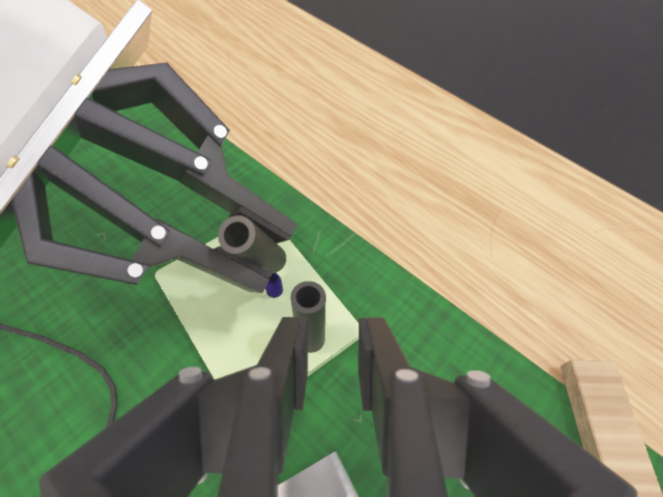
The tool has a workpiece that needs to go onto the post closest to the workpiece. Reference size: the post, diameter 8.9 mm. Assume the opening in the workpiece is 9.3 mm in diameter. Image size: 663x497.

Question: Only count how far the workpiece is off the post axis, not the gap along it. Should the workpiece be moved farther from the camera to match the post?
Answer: No
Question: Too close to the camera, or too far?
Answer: Too far.
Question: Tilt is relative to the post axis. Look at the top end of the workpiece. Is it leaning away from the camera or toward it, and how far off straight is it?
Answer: Toward the camera, 18 degrees
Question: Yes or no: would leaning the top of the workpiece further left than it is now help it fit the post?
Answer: no
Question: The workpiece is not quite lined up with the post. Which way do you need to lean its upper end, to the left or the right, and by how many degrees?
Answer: To the right, 13°
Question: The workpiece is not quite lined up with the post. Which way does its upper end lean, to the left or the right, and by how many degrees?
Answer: To the left, 13°
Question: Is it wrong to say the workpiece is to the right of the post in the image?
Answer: No
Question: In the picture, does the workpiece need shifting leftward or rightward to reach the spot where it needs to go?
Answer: It needs shifting leftward.
